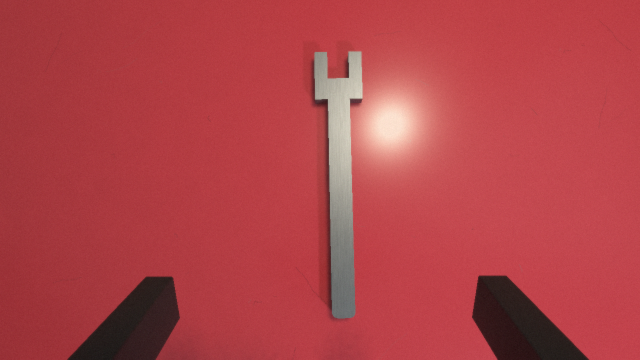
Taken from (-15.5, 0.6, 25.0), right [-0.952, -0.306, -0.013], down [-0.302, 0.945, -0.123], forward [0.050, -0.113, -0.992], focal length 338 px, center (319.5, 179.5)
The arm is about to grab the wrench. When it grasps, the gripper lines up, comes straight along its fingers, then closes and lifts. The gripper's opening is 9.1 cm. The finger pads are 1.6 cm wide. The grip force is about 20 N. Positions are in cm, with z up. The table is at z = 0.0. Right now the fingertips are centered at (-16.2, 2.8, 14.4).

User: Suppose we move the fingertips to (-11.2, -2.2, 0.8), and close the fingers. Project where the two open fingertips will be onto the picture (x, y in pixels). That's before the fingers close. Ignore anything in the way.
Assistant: (218, 167) and (342, 166)

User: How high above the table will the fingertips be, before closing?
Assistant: 0.8 cm

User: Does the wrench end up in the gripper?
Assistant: No.

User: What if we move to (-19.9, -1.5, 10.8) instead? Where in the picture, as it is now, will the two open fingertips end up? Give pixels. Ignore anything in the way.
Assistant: (331, 205) and (548, 204)

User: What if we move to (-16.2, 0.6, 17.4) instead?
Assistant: (152, 230) and (562, 228)

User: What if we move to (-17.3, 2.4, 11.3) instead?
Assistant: (239, 278) and (470, 278)

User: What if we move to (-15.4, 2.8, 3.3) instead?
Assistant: (240, 255) and (384, 254)

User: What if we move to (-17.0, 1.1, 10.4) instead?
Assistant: (249, 243) and (462, 241)

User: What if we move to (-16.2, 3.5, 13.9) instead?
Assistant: (174, 316) and (463, 316)

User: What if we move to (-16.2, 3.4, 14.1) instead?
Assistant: (173, 315) and (465, 315)
